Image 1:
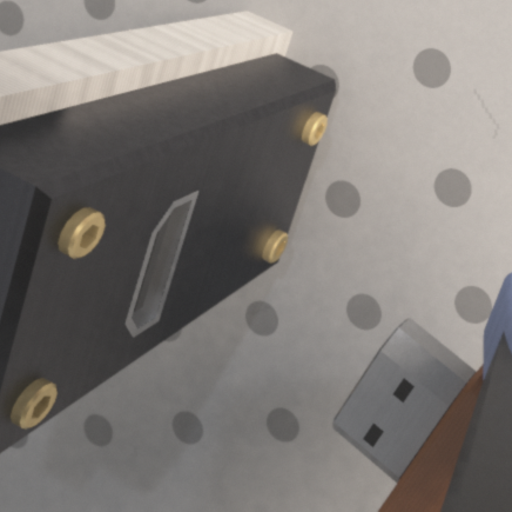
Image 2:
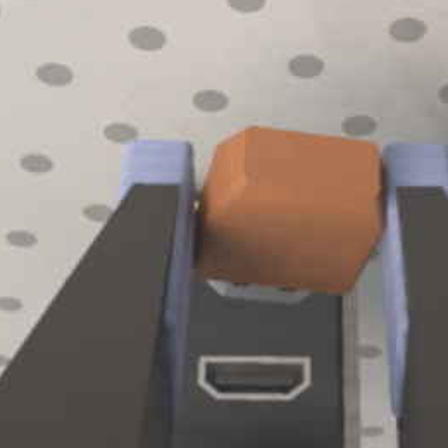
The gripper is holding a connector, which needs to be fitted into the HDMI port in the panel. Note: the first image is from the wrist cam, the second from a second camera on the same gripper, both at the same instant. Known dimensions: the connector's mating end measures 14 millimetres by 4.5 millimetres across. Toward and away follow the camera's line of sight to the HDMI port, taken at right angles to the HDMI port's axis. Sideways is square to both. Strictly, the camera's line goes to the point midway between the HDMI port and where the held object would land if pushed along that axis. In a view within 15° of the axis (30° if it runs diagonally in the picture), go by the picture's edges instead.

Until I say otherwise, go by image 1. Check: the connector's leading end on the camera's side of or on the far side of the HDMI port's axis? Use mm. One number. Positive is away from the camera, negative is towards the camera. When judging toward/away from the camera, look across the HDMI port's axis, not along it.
+1

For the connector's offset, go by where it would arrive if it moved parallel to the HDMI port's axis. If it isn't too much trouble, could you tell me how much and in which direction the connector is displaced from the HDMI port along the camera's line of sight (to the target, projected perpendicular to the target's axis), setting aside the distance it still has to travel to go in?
1 mm away from the camera

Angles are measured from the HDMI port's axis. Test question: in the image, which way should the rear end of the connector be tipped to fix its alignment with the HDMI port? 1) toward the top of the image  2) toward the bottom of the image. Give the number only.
1

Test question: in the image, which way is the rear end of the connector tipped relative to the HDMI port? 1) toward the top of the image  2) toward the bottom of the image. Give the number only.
2
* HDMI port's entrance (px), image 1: (158, 267)
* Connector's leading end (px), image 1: (365, 375)
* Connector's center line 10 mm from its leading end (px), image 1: (442, 439)
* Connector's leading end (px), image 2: (259, 285)
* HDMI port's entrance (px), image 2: (254, 378)
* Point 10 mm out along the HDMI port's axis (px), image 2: (253, 345)
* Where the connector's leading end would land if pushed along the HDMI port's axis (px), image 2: (260, 370)
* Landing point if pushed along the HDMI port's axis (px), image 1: (163, 270)

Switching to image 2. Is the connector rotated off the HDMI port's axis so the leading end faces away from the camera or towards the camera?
Away
